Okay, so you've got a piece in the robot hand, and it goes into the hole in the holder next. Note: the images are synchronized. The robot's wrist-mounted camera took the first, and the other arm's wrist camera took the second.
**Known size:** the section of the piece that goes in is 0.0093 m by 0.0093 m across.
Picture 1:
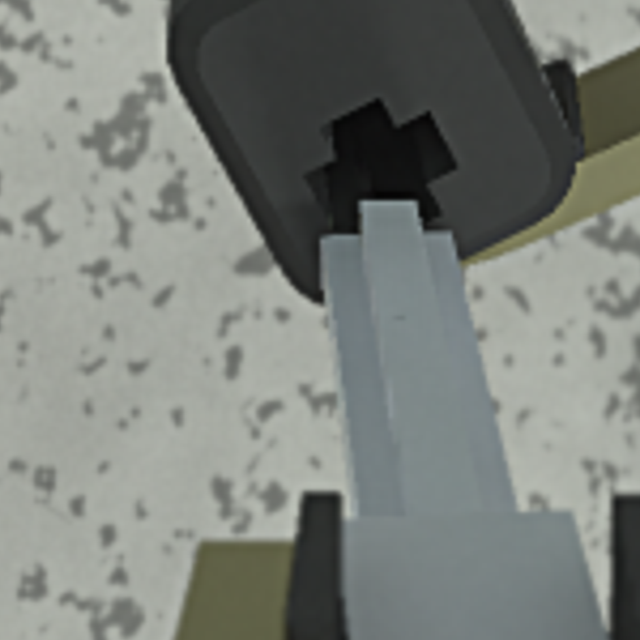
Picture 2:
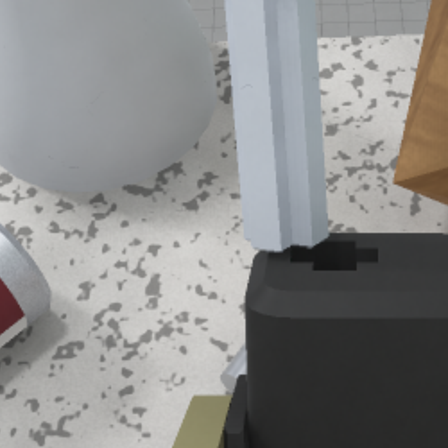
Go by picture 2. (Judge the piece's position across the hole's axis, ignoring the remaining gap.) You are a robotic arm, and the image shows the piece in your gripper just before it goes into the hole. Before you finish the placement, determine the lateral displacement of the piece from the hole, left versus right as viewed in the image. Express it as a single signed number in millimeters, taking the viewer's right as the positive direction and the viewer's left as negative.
-5.7 mm
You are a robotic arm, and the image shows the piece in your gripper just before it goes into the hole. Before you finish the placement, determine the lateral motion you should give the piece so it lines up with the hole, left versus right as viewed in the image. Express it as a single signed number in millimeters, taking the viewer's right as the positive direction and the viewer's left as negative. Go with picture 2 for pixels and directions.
+5.7 mm
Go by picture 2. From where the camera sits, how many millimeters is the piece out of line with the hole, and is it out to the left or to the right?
5.7 mm, to the left
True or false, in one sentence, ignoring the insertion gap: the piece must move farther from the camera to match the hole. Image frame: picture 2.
False, it must not move farther from the camera.
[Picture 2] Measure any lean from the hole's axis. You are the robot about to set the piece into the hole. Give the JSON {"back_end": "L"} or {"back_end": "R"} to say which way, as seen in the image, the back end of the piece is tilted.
{"back_end": "L"}
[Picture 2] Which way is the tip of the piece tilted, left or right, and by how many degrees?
Right, 3.0 degrees
